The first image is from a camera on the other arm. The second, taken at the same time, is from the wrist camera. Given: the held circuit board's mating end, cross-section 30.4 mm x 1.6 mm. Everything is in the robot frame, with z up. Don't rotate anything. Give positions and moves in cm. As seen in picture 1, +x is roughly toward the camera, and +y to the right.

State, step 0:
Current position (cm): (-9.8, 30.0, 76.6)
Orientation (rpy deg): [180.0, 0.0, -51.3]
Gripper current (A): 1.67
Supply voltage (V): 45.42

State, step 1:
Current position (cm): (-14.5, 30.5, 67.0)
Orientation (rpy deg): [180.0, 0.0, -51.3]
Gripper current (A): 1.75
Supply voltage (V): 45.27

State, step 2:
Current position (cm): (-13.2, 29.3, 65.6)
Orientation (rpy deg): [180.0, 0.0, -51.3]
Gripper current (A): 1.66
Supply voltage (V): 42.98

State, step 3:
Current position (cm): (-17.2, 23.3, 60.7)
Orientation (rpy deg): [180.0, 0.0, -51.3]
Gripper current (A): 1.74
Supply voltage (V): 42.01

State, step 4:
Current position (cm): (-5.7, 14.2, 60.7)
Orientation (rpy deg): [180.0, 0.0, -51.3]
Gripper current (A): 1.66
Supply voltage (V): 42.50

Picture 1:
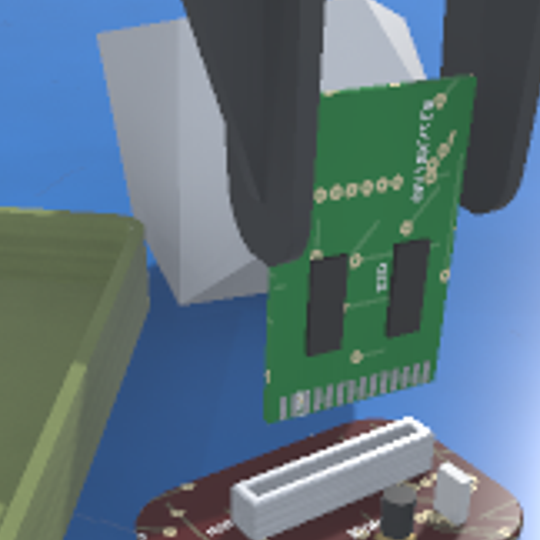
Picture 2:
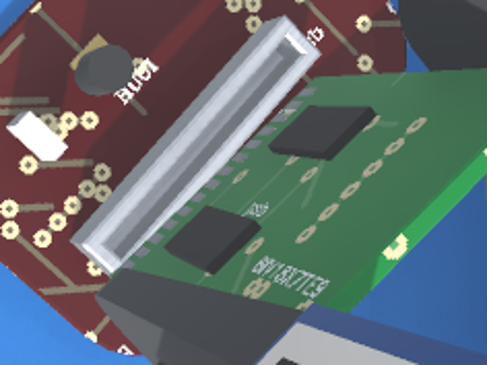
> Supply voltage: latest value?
42.50 V
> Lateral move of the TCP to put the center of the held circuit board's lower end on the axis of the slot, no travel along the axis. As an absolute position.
(-5.3, 14.0, 60.7)
